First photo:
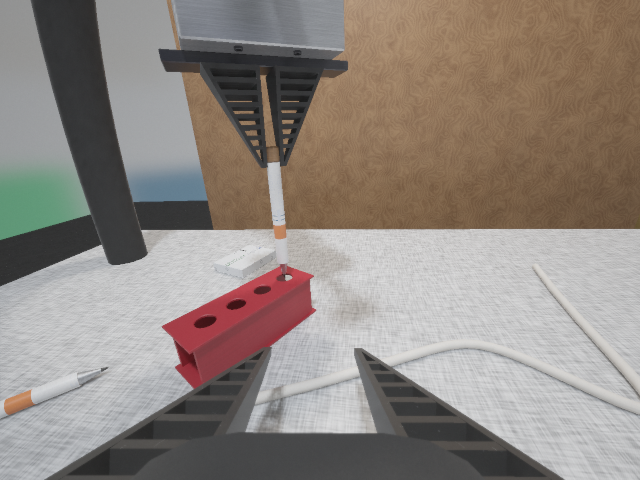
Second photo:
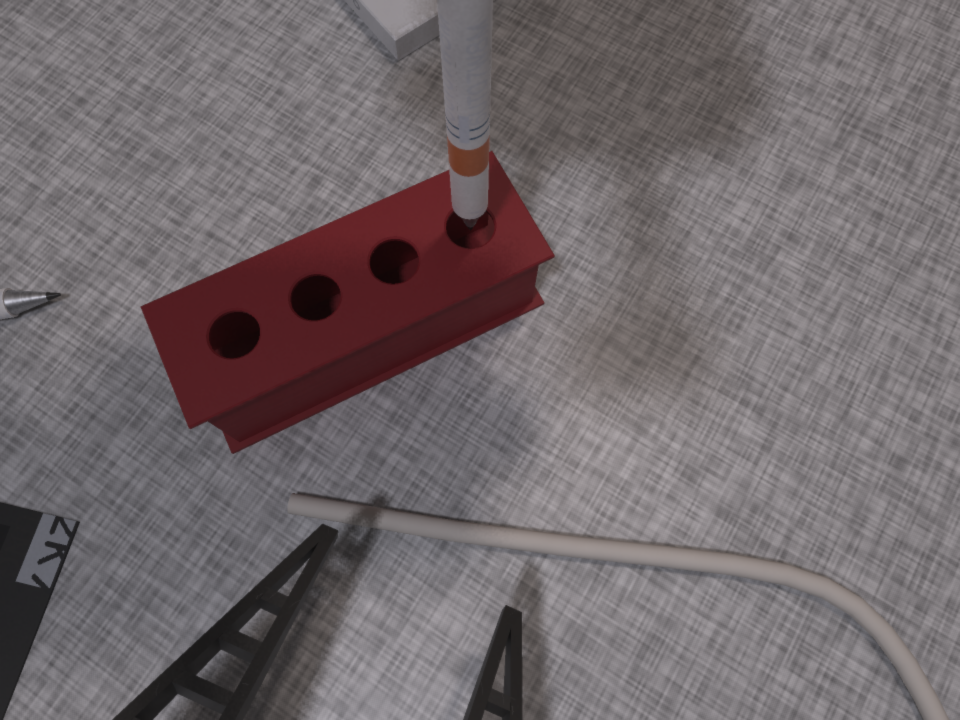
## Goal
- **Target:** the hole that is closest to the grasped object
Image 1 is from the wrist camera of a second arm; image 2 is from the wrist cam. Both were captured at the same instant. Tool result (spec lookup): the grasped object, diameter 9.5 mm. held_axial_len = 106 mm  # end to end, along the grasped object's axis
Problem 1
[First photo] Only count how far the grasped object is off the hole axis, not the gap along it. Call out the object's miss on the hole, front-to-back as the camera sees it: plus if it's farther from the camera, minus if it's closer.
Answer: -1 mm
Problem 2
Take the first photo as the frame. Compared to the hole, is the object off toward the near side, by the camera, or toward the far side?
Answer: Toward the near side, 1 mm.
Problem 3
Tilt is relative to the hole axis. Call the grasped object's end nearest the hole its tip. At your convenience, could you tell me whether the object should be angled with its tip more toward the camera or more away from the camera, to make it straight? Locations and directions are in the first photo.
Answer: Toward
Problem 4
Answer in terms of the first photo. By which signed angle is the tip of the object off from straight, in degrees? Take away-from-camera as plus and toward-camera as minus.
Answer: +1.9°
